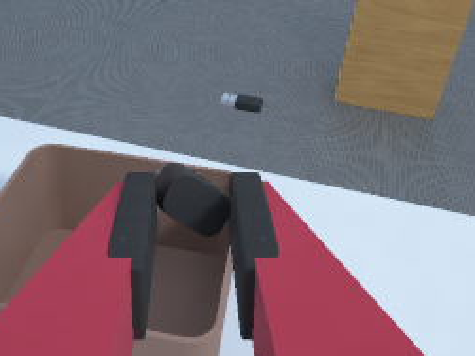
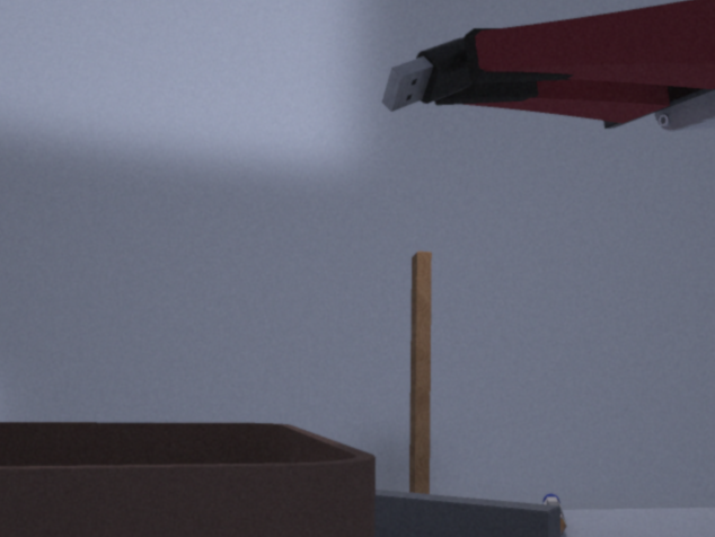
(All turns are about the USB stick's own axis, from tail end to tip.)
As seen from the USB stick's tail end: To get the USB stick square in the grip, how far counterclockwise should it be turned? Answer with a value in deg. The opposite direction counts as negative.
31
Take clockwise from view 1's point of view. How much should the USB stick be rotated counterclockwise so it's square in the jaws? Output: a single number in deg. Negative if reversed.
31
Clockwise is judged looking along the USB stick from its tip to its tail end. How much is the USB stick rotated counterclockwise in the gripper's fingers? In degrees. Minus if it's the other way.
31
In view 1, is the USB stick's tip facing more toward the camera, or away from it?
away
